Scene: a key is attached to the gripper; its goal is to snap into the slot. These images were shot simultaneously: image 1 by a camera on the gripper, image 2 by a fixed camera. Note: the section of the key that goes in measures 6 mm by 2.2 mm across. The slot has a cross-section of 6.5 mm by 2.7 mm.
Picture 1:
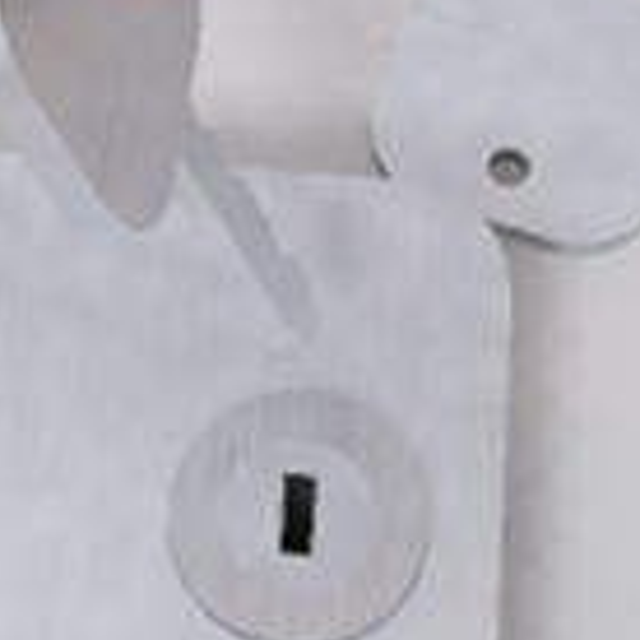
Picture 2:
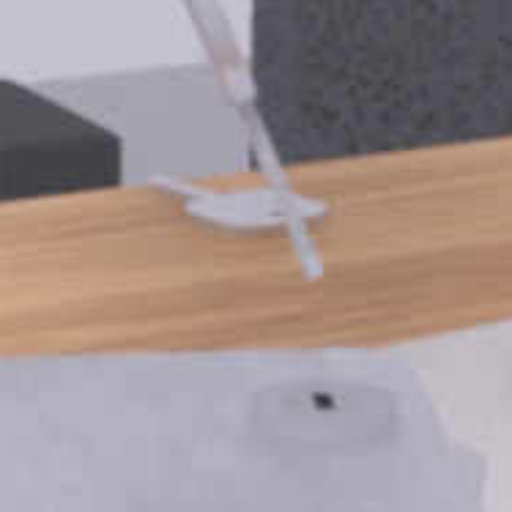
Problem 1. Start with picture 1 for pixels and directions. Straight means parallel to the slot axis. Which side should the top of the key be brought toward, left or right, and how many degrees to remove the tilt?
Right, 21°

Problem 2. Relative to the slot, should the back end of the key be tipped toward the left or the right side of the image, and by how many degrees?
Toward the right side, 21 degrees

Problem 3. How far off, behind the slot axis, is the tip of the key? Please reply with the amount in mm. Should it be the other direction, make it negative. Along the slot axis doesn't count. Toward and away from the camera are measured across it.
9.0

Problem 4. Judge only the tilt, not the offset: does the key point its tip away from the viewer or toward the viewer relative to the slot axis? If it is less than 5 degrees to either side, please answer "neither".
Toward

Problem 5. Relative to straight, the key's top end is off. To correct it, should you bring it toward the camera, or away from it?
toward
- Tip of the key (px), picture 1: (304, 333)
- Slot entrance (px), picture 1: (298, 514)
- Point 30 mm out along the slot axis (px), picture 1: (299, 384)
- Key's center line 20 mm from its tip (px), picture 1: (200, 170)
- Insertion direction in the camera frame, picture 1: [0.07, 0.45, 0.89]
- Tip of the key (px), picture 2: (316, 276)
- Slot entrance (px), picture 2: (323, 401)
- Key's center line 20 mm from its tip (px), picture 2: (261, 144)
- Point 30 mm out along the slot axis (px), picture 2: (328, 190)
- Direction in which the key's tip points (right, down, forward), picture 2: [0.40, 0.91, 0.10]
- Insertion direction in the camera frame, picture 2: [0.05, 0.92, 0.38]
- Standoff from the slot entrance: 15.3 mm
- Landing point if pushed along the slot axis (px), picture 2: (313, 379)
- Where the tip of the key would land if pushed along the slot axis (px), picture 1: (302, 402)

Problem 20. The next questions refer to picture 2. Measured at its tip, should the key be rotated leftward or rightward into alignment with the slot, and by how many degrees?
Leftward, 24°

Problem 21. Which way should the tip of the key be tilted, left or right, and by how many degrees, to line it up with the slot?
Left, 24 degrees

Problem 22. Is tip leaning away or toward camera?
toward
